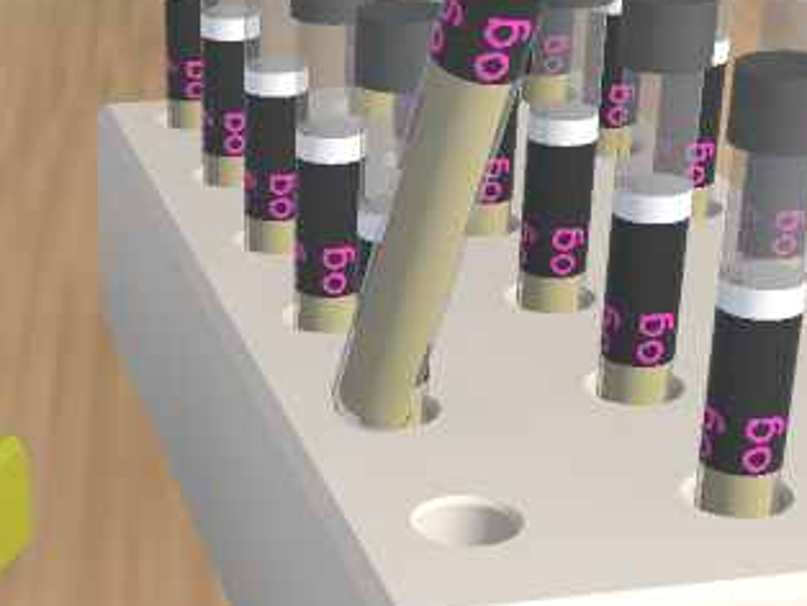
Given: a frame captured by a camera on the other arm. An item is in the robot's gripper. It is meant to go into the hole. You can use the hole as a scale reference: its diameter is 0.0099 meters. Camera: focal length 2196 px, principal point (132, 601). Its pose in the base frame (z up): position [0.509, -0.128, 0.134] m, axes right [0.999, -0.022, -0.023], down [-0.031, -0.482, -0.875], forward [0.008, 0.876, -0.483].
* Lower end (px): (370, 408)
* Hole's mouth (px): (466, 520)
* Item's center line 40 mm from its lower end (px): (481, 44)
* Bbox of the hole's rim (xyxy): [416, 498, 517, 543]
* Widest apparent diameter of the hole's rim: 101 px
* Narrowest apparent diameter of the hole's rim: 45 px
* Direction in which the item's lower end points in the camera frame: [-0.16, 0.71, 0.69]
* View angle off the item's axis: 53.0°
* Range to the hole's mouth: 22.0 cm
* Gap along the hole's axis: 11.7 mm
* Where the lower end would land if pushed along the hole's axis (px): (366, 516)
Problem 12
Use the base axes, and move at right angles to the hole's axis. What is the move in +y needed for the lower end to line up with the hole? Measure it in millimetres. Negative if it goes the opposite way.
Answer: -1.7
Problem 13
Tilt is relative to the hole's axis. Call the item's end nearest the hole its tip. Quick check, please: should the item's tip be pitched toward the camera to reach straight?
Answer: Yes
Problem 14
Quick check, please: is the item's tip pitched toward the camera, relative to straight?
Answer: No
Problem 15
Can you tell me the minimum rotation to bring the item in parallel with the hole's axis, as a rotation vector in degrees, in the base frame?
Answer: [-15, -10, 0]
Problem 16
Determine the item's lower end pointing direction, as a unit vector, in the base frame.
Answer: [-0.18, 0.26, -0.95]
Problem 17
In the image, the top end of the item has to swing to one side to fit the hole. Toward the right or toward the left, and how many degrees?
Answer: Toward the left, 12.4°
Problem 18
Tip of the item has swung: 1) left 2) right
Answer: 1
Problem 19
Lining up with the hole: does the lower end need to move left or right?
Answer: Right
